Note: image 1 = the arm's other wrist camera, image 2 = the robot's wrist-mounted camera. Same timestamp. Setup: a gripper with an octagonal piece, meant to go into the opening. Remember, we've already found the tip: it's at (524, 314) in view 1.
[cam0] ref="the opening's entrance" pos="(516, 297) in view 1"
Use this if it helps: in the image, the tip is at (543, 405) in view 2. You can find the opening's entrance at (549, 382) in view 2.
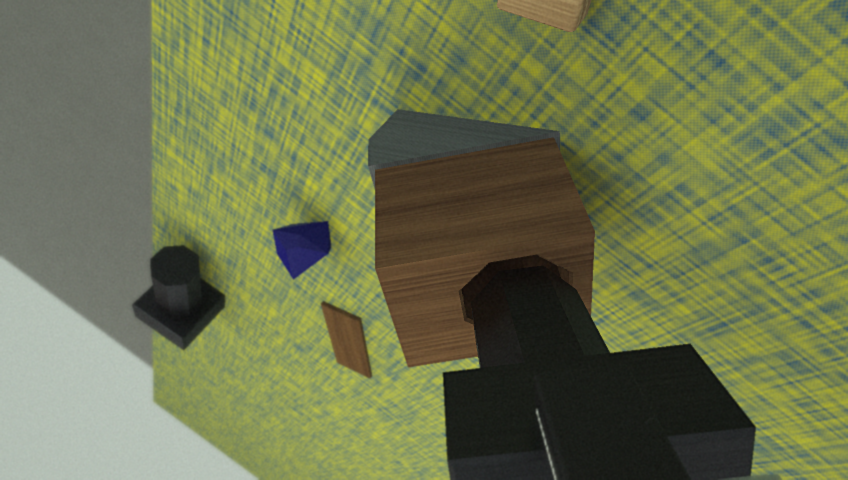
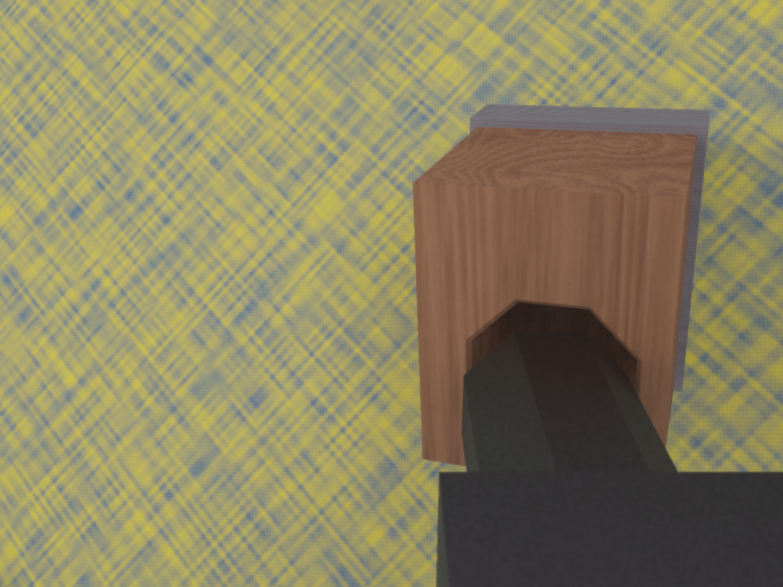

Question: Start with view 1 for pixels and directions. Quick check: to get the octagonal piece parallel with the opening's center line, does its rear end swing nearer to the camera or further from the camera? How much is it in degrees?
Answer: 20.0° further

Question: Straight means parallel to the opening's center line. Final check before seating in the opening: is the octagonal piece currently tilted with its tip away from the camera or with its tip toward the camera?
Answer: It is tilted with its tip 20.0° away from the camera.

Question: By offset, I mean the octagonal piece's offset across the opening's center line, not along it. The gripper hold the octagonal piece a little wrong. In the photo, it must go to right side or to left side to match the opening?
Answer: Left side

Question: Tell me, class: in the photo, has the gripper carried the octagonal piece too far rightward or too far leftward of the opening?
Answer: It has carried it too far rightward.
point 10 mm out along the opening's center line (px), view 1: (522, 321)
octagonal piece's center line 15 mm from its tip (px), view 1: (533, 340)
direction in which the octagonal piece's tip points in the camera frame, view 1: [0.00, -0.38, 0.92]
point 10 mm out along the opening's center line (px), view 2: (540, 405)
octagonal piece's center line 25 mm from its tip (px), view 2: (565, 475)
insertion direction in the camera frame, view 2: [0.34, -0.38, 0.86]
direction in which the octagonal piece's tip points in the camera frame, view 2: [0.00, -0.38, 0.92]
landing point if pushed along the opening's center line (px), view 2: (550, 387)
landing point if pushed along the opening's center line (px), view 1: (520, 296)

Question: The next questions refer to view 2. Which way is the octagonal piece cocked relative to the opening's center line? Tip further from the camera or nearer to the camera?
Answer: further

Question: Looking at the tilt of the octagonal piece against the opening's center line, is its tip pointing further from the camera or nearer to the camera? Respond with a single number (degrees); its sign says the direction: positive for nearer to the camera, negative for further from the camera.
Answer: -6.2
